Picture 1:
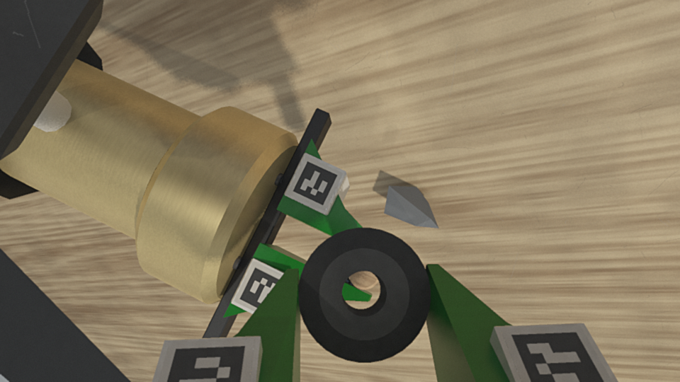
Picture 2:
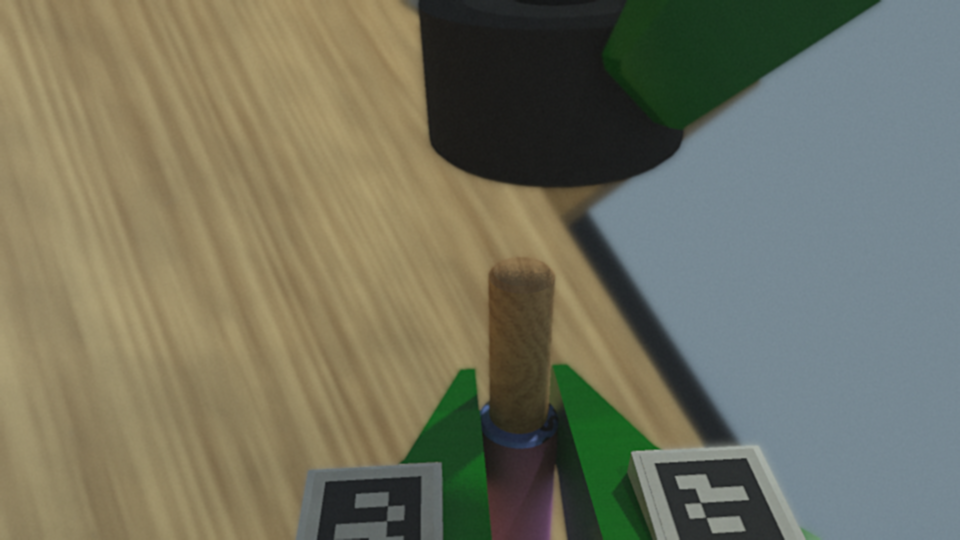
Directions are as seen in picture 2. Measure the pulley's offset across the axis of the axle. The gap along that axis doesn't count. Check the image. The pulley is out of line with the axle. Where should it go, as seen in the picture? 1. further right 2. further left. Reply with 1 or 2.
2
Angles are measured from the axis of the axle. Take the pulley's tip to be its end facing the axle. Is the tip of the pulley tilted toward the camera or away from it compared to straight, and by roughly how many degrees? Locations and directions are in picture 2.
Away from the camera, 2°
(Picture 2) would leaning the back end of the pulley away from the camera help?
yes
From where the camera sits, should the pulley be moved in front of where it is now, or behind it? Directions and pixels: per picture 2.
behind
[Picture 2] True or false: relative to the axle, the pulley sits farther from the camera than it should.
False
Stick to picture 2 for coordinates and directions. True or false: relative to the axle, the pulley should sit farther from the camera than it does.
True
